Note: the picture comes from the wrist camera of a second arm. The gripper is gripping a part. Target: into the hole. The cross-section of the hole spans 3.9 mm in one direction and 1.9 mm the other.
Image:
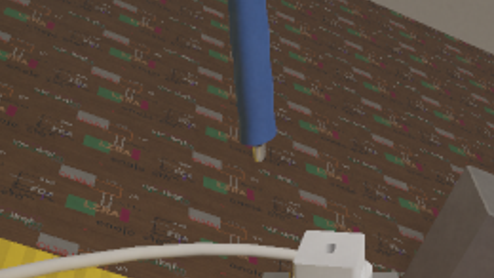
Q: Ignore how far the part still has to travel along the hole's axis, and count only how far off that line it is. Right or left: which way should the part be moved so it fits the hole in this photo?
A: right
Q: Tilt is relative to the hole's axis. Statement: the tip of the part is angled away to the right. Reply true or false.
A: true
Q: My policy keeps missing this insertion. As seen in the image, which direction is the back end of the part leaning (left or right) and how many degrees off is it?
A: Left, 1.8 degrees
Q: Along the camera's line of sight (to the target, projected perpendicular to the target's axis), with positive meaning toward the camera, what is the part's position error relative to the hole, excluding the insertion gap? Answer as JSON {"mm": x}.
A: {"mm": -12}
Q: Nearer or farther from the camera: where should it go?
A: nearer
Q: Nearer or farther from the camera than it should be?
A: farther
